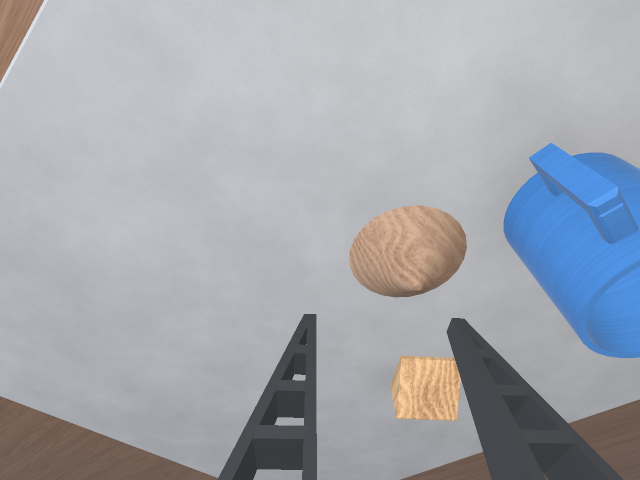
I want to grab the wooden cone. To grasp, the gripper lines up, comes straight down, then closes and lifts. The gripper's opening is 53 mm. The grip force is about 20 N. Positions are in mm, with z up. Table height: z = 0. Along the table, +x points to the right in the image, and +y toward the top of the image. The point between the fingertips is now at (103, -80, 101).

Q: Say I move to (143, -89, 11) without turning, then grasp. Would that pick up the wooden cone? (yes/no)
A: no

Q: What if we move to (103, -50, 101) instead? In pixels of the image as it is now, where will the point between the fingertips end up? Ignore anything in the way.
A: (392, 263)

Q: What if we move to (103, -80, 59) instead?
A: (370, 257)
